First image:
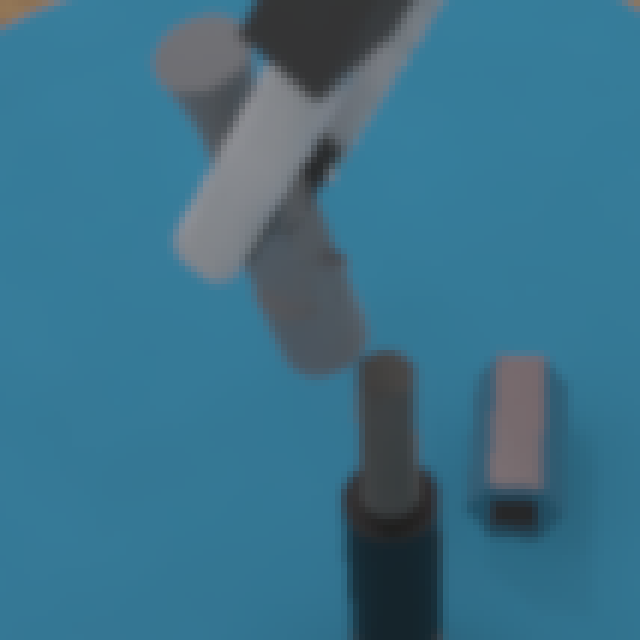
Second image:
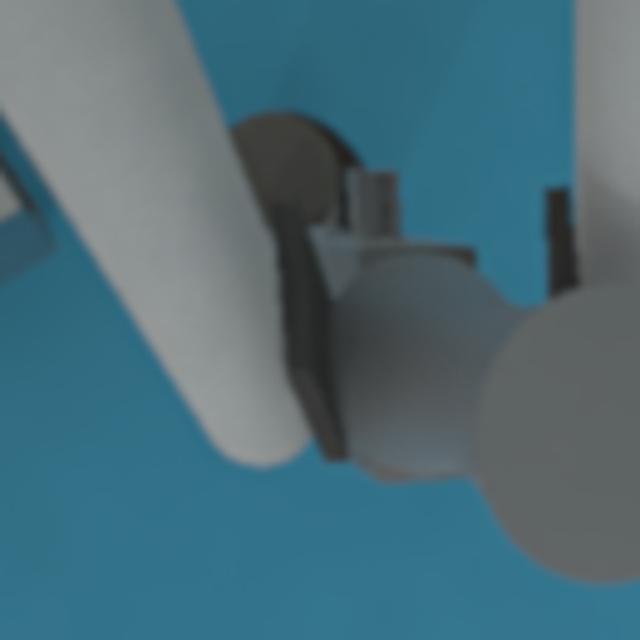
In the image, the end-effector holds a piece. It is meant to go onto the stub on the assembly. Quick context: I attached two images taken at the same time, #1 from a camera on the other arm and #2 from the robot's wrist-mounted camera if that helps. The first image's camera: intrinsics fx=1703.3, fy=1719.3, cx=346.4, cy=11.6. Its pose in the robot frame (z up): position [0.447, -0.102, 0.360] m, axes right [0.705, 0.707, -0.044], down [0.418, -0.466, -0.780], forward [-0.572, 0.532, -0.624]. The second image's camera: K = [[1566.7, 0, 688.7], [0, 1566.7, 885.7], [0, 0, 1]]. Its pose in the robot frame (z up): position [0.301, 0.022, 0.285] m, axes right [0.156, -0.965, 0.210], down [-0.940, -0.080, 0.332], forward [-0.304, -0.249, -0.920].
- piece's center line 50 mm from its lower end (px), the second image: [473, 384]
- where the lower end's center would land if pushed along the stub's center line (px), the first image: [324, 345]
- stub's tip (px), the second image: [278, 176]
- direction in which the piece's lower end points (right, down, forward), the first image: [0.23, 0.68, 0.70]
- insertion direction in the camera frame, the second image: [-0.21, -0.33, 0.92]
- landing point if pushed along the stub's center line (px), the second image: [305, 320]
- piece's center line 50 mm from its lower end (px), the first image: [246, 156]
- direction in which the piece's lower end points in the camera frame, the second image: [-0.41, -0.38, 0.83]
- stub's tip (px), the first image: [384, 370]
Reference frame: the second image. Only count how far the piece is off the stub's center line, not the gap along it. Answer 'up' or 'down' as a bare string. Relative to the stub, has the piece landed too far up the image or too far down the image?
down
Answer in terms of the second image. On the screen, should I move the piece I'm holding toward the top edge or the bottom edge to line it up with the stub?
top
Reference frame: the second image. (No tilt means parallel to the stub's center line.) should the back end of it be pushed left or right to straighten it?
left
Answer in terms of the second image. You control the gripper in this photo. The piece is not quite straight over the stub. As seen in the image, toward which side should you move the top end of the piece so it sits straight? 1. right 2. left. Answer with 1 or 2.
2
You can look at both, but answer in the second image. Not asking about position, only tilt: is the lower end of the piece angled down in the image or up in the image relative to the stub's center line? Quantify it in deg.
up, 4 deg
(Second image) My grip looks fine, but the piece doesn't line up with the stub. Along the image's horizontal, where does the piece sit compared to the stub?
To the right of it.
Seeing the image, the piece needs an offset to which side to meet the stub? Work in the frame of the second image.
The left
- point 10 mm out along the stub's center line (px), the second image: [274, 165]
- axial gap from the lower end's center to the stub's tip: 2 mm
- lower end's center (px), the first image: [324, 338]
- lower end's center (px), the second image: [305, 320]
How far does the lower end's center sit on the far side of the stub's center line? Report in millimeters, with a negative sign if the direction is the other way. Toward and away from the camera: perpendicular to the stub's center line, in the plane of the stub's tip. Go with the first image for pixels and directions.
6
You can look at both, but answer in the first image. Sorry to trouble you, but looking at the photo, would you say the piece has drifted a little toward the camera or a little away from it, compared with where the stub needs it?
away
